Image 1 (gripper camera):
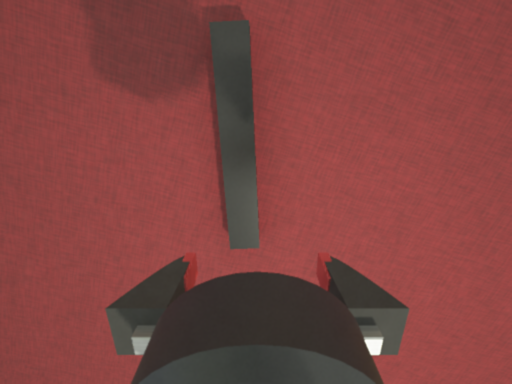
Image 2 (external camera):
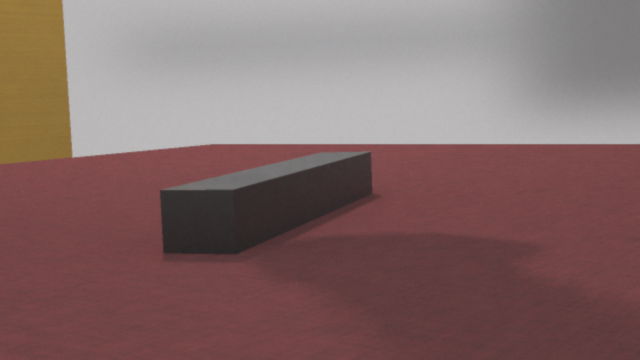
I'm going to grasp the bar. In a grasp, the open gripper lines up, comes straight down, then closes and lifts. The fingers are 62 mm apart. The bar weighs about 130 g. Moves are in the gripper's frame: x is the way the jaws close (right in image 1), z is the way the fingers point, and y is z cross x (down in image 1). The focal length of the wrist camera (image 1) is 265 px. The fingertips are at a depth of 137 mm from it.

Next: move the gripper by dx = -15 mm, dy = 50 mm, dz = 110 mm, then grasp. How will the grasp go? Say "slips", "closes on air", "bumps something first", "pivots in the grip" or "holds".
closes on air

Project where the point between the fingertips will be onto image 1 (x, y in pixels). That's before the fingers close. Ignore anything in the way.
(241, 238)

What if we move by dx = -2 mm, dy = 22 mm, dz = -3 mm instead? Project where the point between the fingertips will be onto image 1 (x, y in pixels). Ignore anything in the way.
(252, 301)

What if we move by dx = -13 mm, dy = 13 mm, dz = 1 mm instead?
(232, 282)

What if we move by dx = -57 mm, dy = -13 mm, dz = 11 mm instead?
(150, 230)

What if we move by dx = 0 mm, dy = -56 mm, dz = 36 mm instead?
(256, 142)

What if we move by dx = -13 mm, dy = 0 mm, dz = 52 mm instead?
(238, 218)

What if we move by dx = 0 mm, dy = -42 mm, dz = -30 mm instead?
(256, 214)

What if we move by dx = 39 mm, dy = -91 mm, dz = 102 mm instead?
(308, 81)

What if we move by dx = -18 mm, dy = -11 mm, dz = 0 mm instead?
(221, 245)
